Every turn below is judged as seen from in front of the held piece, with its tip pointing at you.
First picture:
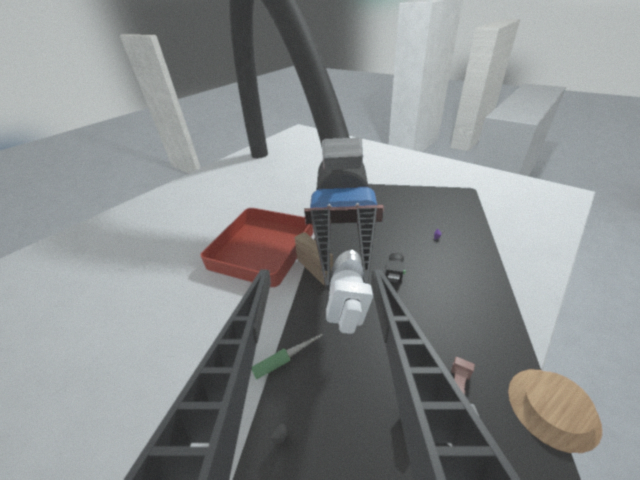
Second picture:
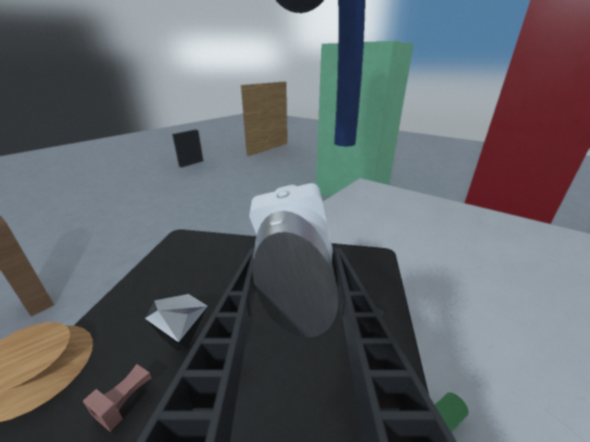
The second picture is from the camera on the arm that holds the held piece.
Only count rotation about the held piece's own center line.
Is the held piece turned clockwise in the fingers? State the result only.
Yes
